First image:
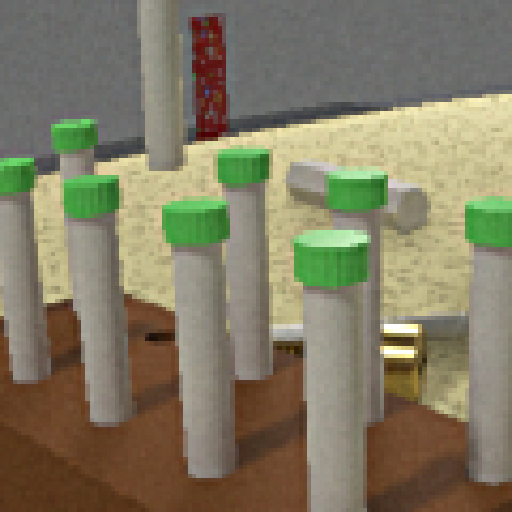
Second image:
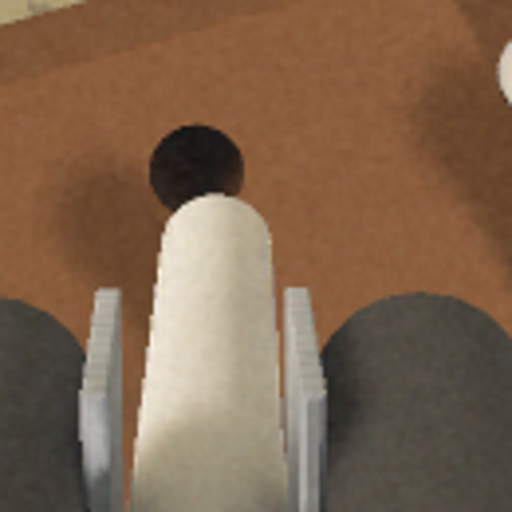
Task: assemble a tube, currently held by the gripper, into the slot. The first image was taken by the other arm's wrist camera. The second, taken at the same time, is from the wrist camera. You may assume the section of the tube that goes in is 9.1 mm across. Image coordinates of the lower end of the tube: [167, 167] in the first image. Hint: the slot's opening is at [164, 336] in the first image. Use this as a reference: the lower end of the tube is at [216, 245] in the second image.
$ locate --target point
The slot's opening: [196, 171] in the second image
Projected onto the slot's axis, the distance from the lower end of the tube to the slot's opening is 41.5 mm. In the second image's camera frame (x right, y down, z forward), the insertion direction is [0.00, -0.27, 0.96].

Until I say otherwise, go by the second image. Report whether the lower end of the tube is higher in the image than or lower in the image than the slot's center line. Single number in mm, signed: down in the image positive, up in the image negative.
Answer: -3
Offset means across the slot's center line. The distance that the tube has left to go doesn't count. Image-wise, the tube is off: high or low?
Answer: High
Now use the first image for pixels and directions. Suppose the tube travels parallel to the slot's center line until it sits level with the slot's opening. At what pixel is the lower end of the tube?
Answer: [178, 336]
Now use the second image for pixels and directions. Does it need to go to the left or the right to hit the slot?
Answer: left
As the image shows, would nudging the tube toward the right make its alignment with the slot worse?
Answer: Yes
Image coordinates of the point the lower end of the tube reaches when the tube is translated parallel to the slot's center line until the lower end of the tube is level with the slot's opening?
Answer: [213, 140]
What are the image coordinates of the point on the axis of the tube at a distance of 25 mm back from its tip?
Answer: [213, 330]
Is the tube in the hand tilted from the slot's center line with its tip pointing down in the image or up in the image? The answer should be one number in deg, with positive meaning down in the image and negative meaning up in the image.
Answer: +1
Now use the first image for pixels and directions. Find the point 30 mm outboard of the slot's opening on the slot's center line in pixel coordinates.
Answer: [155, 216]
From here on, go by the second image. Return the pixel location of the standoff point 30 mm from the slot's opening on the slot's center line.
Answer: [196, 247]
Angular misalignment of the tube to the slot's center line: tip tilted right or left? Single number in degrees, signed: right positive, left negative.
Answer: +1
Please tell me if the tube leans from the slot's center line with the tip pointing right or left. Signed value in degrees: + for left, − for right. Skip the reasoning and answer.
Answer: -1
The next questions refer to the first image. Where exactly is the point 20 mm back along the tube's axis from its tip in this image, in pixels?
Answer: [162, 82]
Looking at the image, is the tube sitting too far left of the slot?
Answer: No
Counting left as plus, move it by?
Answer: 4 mm
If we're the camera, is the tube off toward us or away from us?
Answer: toward us
